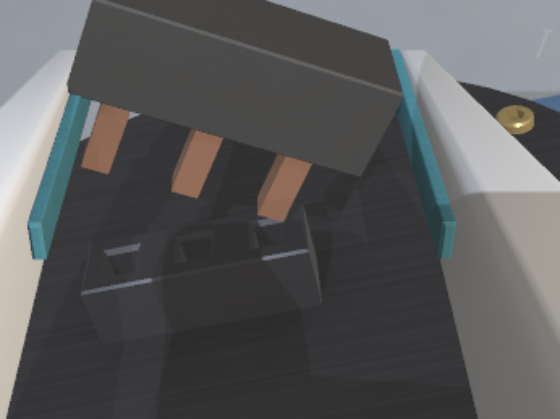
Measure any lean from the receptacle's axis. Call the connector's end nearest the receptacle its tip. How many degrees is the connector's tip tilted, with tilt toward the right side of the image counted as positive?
-31°
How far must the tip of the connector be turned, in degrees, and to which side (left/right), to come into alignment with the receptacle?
31 degrees, right
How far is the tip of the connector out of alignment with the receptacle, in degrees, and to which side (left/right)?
31 degrees, left
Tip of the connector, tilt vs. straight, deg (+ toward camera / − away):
-11°
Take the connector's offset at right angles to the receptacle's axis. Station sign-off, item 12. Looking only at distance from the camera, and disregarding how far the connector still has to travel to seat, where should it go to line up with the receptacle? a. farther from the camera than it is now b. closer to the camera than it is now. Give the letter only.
a
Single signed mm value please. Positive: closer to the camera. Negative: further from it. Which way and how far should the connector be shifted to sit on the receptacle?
-13
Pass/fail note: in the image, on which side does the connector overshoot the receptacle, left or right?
Right
